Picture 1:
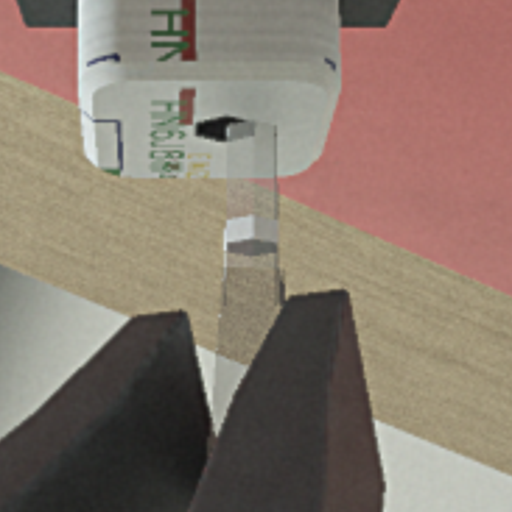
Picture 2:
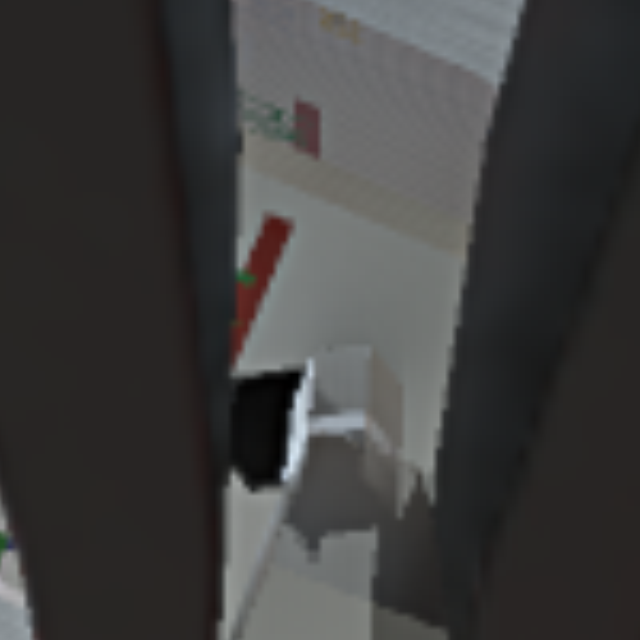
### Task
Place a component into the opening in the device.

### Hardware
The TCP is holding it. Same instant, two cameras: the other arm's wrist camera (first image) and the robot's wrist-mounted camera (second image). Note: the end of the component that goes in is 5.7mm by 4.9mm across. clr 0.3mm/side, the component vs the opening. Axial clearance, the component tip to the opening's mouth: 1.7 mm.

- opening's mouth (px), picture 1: [224, 129]
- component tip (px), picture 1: [251, 130]
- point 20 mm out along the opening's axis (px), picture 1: [227, 315]
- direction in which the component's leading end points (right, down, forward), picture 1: [0.02, -0.97, 0.26]
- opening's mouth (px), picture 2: [276, 430]
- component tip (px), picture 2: [348, 393]
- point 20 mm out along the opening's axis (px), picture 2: [266, 582]
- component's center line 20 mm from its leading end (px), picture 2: [337, 542]
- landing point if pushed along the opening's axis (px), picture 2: [349, 382]
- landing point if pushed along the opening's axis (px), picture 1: [251, 114]
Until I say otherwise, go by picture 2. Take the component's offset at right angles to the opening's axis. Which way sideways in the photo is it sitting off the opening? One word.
right
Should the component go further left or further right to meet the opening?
left
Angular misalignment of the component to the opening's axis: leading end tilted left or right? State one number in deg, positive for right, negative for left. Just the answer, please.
1.1
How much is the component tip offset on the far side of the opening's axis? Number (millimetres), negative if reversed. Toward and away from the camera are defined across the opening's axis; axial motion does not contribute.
-2.6
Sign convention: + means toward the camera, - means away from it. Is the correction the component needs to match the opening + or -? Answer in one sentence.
The correction is -.
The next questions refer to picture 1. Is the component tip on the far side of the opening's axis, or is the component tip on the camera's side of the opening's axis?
camera's side
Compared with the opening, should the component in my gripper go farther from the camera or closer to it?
It should go farther from the camera.
